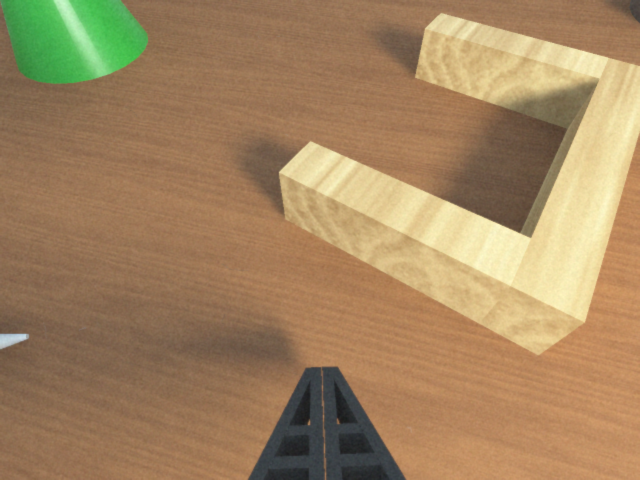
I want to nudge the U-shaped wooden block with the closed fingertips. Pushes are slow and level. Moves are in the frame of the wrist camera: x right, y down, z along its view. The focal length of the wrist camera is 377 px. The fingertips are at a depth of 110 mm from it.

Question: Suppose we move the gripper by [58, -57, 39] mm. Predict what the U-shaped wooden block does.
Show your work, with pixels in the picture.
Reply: The push goes from [322, 383] to [467, 203].
In the picture, it goes mostly up.
The center of mass is at [509, 154].
The push's line passes through the center of mass.
Pushing up, through the center of mass, slides it with almost no turn.
Answer: It slides along with almost no turn.
